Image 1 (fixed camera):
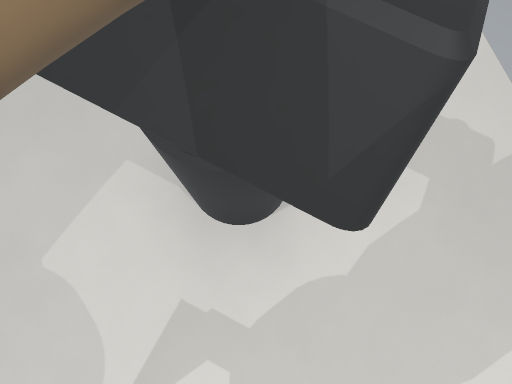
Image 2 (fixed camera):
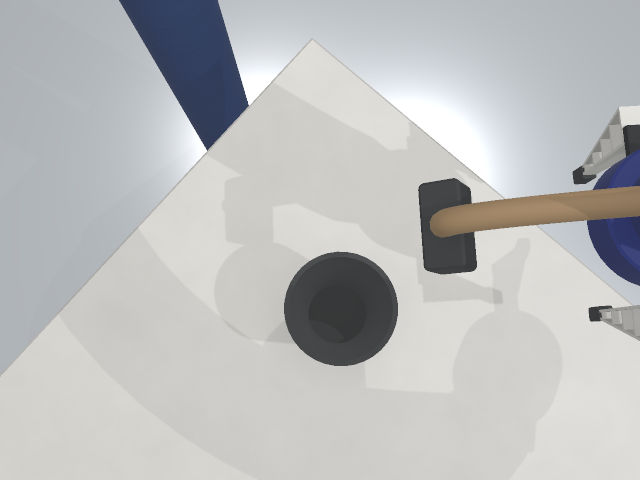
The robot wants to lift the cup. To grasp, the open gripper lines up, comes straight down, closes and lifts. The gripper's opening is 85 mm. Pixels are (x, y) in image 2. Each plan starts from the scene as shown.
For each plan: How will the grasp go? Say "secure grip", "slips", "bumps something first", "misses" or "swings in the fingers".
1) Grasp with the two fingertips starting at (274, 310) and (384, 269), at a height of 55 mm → secure grip
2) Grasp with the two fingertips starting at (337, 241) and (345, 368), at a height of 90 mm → secure grip
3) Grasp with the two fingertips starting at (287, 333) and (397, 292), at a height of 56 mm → secure grip
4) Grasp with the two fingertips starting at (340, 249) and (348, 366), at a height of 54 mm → secure grip
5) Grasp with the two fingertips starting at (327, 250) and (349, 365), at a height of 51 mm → secure grip
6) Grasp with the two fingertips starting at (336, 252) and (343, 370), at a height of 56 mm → secure grip
